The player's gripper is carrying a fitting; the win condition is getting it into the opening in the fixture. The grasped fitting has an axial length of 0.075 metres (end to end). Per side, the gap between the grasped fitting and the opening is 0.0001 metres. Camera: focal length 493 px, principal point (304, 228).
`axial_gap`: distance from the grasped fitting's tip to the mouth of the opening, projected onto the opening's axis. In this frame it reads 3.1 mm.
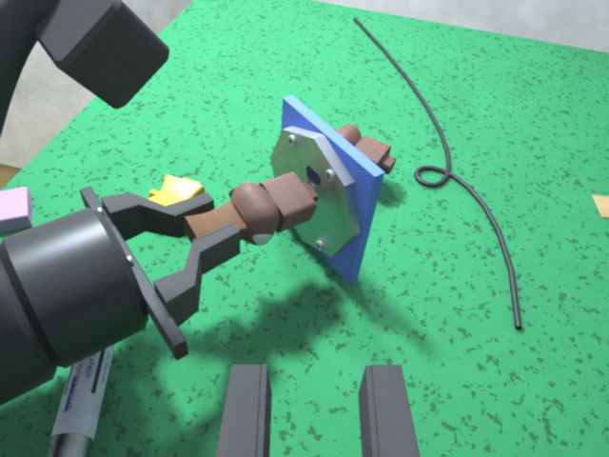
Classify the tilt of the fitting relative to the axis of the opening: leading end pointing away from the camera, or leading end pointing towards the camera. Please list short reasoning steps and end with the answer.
Leading end at (311, 192)
50 mm back along its center line: (236, 220)
If it were straight, that would be at (236, 225)
The difference has a component of 1.6 px towards the camera
At about 0.64 px/mm, that's 1.6 / 0.64 = 2.5 mm
Its tail end leans asin(2.5 / 50) = 3° that way, so its leading end points away from the camera
Answer: away

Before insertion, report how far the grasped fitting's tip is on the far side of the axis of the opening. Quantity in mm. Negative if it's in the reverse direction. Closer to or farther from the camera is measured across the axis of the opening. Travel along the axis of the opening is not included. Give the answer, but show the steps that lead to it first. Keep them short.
Leading end at (311, 192), opening at (313, 175)
Gap along the axis ≈ 3.1 mm
Pushed straight in, it lands at (315, 190)
Its miss has a component of 3.5 px away from the camera
Scale that way ≈ 0.87 px/mm
Offset = 3.5 / 0.87 = 4.0 mm
Answer: 4.0

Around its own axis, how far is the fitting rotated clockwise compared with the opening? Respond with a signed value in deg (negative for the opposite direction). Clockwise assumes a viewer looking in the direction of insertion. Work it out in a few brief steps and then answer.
Across its leading end, its midline runs from (305, 183) to (317, 200)
Matched to the opening, that would run from (304, 185) to (318, 198)
So it's rolled about 15° clockwise
Answer: 15

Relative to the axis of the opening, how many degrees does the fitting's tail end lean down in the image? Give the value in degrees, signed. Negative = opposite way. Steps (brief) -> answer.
Leading end at (311, 192)
50 mm back along its center line: (236, 220)
If it were straight, that would be at (236, 225)
The difference has a component of 4.4 px up in the image
At about 1.89 px/mm, that's 4.4 / 1.89 = 2.3 mm
Its tail end leans asin(2.3 / 50) = 3° that way, so its leading end points down in the image
Answer: -3
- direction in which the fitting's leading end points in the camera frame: [0.80, -0.33, 0.50]
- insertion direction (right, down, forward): [0.81, -0.38, 0.45]
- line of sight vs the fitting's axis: 58°
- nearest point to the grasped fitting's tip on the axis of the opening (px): (309, 177)
